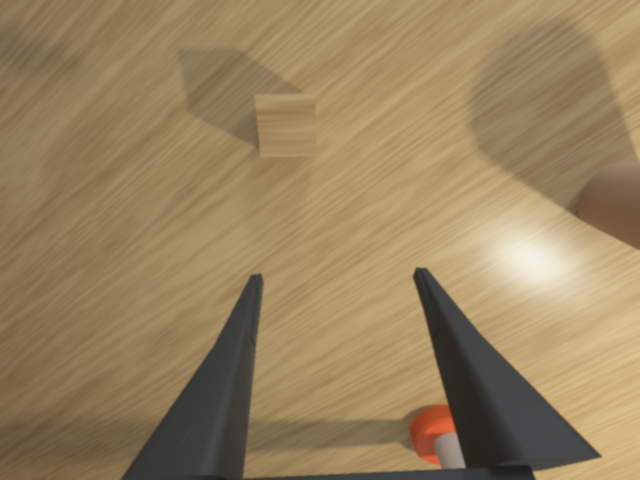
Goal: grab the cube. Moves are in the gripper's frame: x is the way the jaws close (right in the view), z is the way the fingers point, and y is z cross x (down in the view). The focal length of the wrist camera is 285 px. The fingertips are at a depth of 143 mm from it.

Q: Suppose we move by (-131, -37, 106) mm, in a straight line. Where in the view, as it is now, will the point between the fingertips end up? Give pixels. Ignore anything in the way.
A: (130, 120)

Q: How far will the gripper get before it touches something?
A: All the way

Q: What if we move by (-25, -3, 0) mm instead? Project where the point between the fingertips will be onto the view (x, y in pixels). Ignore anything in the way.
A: (288, 273)

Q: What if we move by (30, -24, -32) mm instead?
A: (428, 303)

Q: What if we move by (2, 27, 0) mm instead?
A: (340, 303)

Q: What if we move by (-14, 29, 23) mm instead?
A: (312, 275)

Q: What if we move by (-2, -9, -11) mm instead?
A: (337, 282)

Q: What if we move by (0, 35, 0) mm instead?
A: (337, 310)

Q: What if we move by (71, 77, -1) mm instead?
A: (437, 338)

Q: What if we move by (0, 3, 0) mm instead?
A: (337, 278)
